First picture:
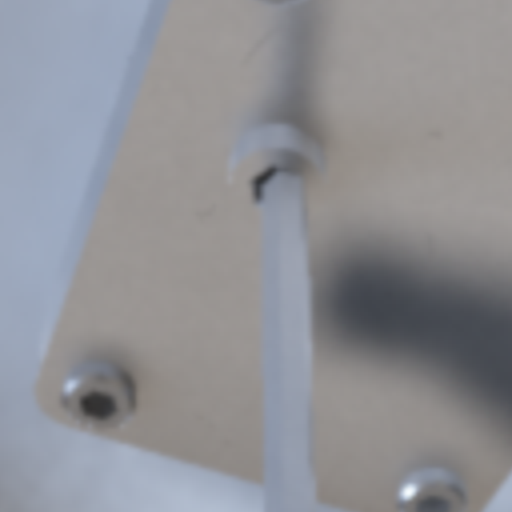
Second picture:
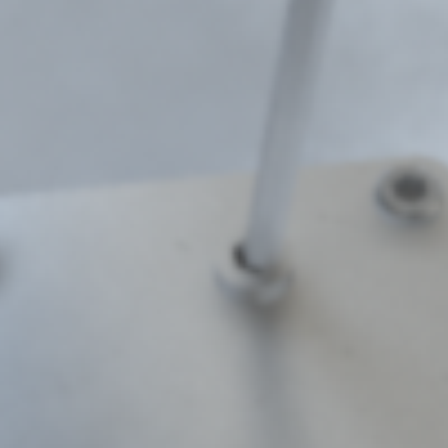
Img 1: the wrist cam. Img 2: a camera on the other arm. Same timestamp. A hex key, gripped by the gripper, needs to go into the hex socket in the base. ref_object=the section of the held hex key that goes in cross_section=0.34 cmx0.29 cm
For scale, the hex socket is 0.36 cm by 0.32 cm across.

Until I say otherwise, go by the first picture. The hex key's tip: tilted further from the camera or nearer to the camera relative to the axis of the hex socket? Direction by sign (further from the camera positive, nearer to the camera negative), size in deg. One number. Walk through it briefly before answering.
If it were straight, the hex key would be seen about 37° from end-on
It's seen about 32° from end-on
Its rear end leans 37 - 32 = 5° nearer to the camera, so its tip points further from the camera
Answer: 5
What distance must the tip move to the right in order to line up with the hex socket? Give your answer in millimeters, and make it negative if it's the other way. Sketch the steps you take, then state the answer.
Tip at [284, 189], hex socket at [276, 190]
Gap along the axis ≈ 0.3 mm
Pushed straight in, it lands at [284, 186]
Its miss has a component of 7.7 px to the right
Scale that way ≈ 13.48 px/mm
Offset = 7.7 / 13.48 = 0.6 mm
Answer: -0.6
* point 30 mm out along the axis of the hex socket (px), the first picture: [262, 492]
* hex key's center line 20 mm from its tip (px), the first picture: [287, 362]
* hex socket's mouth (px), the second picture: [253, 254]
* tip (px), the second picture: [260, 256]
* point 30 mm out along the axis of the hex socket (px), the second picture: [263, 21]
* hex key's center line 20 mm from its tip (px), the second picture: [290, 108]
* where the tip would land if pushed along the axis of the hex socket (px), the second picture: [260, 258]
